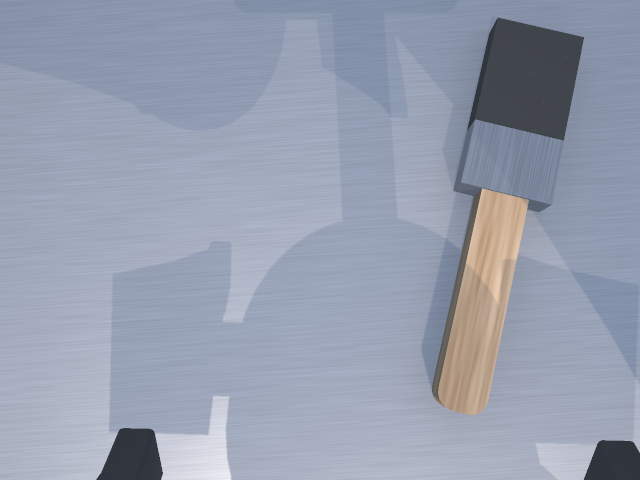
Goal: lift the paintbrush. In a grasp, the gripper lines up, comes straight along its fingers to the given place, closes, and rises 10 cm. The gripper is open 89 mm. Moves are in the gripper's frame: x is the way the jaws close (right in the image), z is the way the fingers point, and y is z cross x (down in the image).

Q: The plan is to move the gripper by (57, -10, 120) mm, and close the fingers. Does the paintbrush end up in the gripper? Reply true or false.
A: true

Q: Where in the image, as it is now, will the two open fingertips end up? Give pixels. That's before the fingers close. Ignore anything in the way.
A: (388, 179) and (620, 183)

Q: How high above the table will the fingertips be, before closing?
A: 10 mm

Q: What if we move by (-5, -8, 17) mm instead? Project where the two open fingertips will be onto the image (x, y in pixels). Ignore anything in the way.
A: (154, 366) and (547, 376)
